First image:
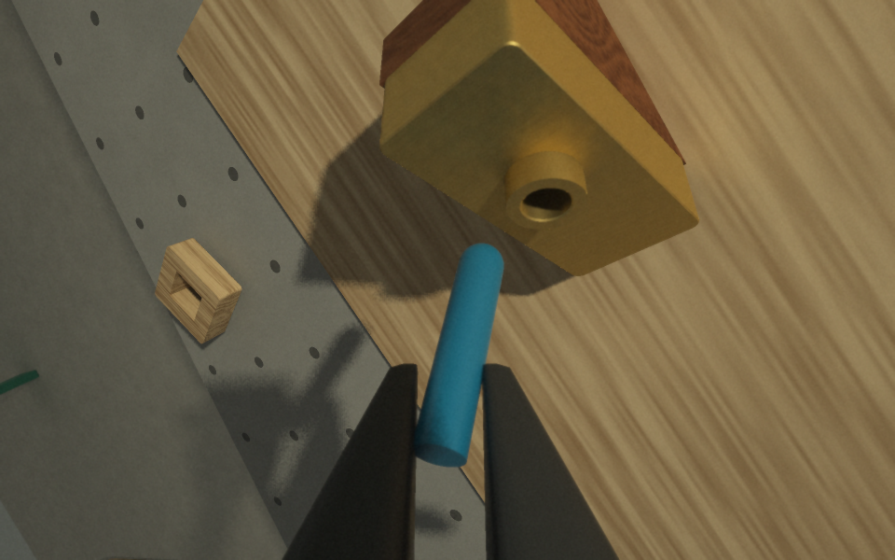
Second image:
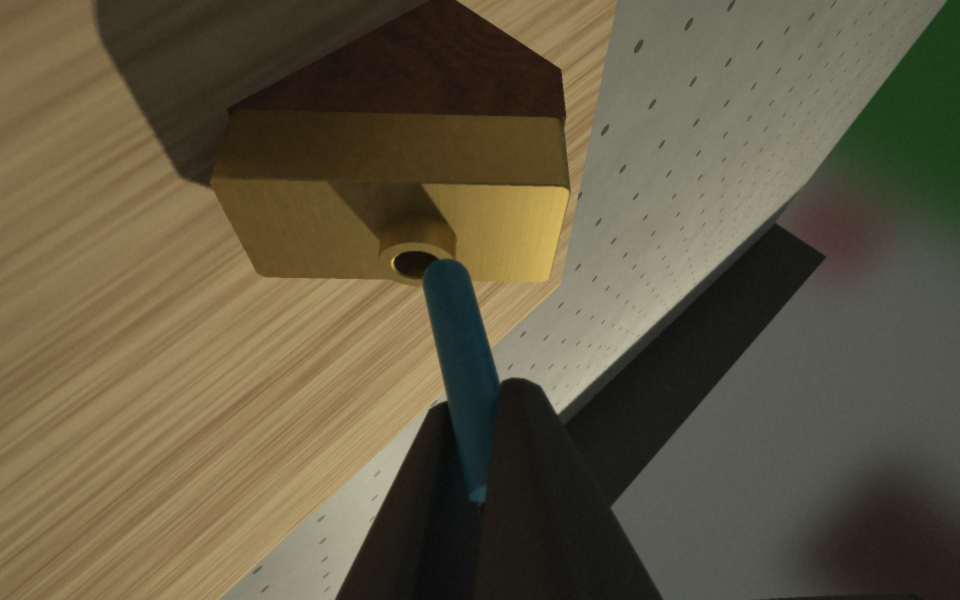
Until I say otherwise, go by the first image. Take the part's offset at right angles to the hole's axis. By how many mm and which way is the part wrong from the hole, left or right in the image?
13 mm left
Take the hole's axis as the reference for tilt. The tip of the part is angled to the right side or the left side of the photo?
It is angled to the right side.
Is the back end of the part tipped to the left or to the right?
left
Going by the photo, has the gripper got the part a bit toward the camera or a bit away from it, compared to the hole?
A bit away from the camera, 2 mm.
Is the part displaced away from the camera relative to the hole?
Yes
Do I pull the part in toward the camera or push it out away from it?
Pull it in toward the camera, 2 mm.
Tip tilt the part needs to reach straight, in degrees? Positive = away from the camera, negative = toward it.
-8°
